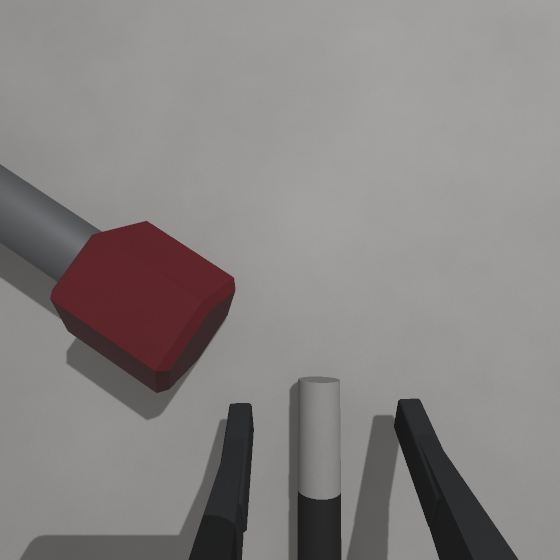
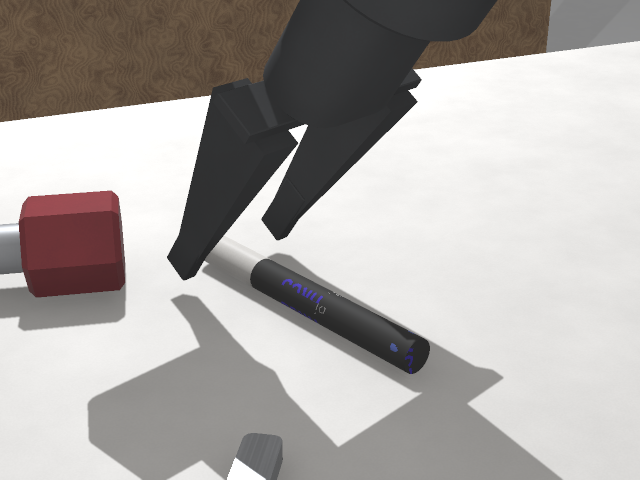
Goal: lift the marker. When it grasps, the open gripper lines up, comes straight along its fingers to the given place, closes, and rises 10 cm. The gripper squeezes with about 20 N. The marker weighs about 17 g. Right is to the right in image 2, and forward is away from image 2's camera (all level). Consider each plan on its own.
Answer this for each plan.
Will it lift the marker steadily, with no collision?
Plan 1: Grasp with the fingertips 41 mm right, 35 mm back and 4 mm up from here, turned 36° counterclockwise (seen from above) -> No.
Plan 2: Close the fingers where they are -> Yes.
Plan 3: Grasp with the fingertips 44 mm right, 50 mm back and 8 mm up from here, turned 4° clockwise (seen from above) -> No.
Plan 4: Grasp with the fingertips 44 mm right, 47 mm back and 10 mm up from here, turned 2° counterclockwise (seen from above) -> No.
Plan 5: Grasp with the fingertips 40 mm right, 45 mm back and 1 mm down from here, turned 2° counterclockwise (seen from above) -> Yes.
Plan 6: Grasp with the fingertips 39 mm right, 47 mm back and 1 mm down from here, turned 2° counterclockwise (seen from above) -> Yes.
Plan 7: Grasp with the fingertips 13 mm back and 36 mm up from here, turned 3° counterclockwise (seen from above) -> No.
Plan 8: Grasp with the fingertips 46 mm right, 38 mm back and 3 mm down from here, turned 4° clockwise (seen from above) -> Yes.
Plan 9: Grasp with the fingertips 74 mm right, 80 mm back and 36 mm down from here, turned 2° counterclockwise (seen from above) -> No.
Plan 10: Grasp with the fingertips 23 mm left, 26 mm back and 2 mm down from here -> No.
